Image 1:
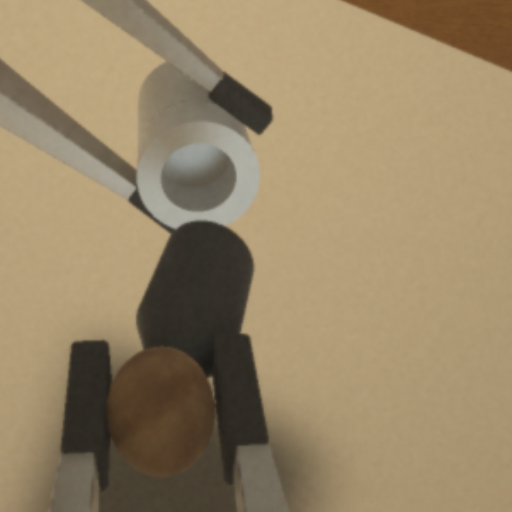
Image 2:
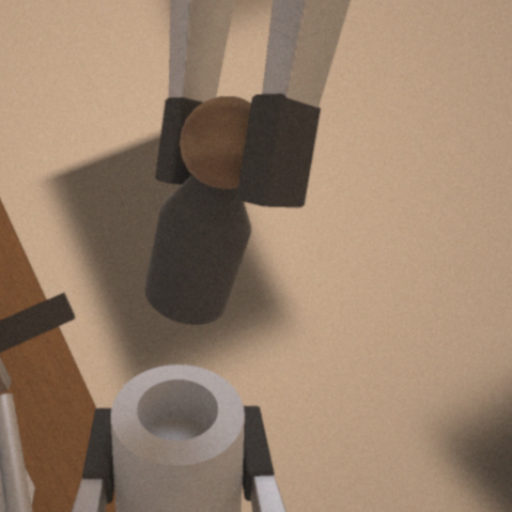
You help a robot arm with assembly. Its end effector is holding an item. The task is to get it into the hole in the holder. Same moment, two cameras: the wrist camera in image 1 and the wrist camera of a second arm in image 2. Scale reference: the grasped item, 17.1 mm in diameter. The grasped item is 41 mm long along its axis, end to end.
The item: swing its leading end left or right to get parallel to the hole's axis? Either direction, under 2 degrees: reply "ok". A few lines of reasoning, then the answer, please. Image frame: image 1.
Leading end at (209, 258)
30 mm back along its center line: (166, 390)
If it were straight, that would be at (231, 393)
The difference has a component of 64.2 px left
At about 6.91 px/mm, that's 64.2 / 6.91 = 9.3 mm
Its tail end leans asin(9.3 / 30) = 18° that way, so its leading end points right
Final answer: left

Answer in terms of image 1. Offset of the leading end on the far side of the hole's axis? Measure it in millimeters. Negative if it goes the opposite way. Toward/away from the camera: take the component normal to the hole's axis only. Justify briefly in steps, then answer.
Image 1: leading end at (209, 258), hole at (198, 178)
Image 2: leading end at (185, 294), hole at (177, 406)
Let g be the gap along the axis, d the offset away from image 1's camera, and s the offset to the right in image 1
s ≈ -0.5 mm
In image 1 it looks 14.7 mm out along the axis: 0.51 g + 0.86 d = 14.7
In image 2 it looks 19.9 mm out along the axis: 0.76 g + 0.46 d + 0.47 s = 19.9
Solving: g = 25.2 mm, d = 2.2 mm
Final answer: 2.2

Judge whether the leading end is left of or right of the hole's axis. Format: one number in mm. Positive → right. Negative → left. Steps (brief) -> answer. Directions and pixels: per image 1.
Leading end at (209, 258), hole at (198, 178)
Gap along the axis ≈ 25.4 mm
Pushed straight in, it lands at (197, 186)
Its miss has a component of 2.3 px left
Scale that way ≈ 4.37 px/mm
Offset = 2.3 / 4.37 = 0.5 mm
Final answer: -0.5
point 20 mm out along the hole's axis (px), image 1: (207, 230)
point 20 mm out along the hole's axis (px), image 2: (176, 322)
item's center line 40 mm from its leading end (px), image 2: (236, 102)
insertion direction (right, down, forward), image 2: [0.01, 0.98, 0.21]
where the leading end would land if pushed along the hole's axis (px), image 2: (186, 402)

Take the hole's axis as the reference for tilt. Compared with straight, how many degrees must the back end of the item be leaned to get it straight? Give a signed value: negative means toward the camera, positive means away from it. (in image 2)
+14°

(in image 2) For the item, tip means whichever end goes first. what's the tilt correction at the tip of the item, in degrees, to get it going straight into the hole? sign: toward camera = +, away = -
+14°
